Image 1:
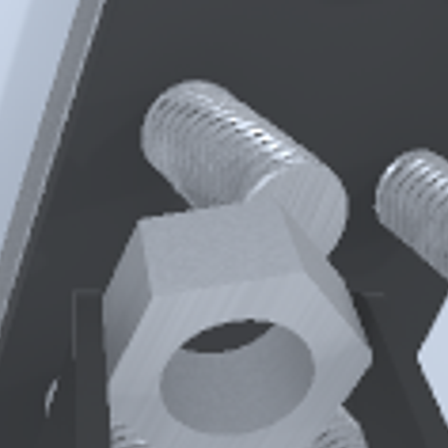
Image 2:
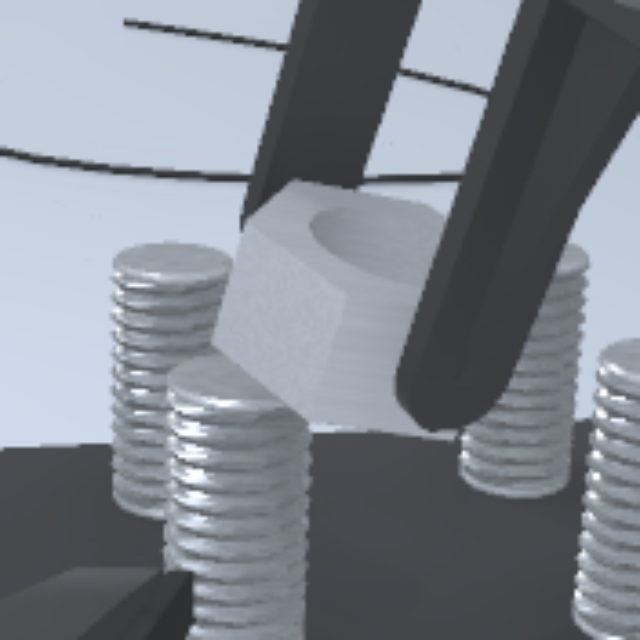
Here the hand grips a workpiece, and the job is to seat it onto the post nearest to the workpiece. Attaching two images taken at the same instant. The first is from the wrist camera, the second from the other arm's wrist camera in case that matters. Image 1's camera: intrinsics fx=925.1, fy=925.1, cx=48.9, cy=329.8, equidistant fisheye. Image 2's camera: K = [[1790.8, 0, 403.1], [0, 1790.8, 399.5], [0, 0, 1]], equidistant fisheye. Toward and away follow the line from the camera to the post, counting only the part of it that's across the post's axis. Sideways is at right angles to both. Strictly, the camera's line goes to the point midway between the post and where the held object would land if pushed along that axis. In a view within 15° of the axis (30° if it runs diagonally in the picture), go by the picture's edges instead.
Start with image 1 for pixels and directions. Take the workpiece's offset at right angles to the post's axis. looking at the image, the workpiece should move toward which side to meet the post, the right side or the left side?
the right side

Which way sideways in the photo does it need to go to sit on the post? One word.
right

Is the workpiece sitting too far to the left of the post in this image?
Yes

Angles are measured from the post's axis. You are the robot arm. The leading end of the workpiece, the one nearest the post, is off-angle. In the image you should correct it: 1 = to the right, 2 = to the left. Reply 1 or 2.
2

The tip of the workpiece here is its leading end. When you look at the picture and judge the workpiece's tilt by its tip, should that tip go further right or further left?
The tip should go further left.
